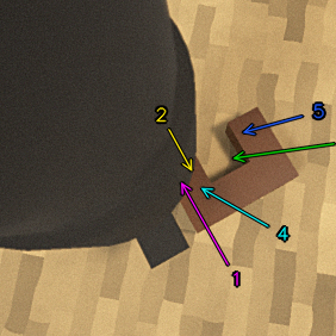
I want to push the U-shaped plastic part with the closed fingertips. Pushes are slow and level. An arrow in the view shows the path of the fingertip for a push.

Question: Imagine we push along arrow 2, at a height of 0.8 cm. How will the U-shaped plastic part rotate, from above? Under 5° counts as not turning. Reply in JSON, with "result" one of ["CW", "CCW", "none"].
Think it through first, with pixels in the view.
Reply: The push goes from (168, 129) to (191, 169).
In the view, it goes mostly down.
The center of mass is at (229, 175).
The push's line passes left of the center of mass.
Pushing down, left of the center of mass, turns it counterclockwise.
Answer: {"result": "CCW"}
